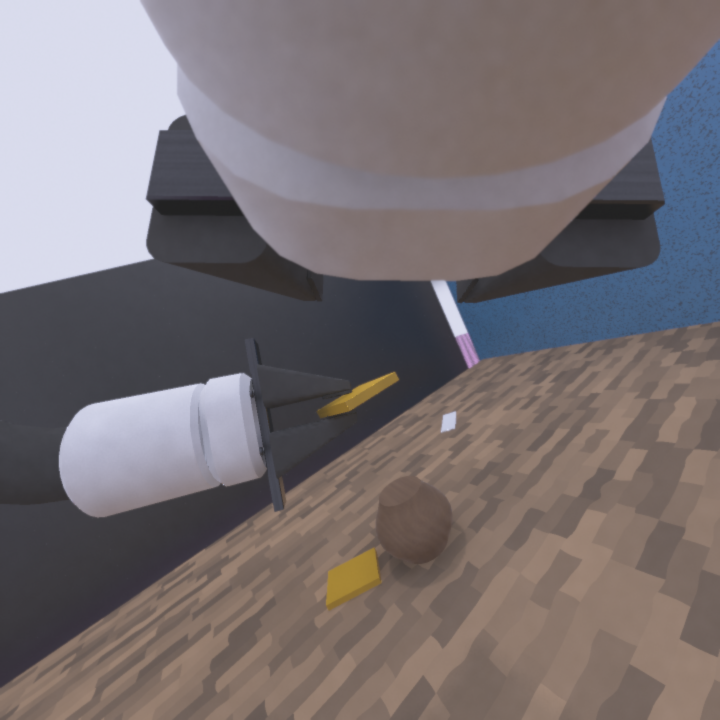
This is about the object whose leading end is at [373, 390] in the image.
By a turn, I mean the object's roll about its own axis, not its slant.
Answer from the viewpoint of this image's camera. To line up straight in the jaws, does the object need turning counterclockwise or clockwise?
Clockwise
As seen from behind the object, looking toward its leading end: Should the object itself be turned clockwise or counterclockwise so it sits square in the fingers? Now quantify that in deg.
Counterclockwise, 17°
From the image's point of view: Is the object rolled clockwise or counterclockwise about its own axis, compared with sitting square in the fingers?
Counterclockwise
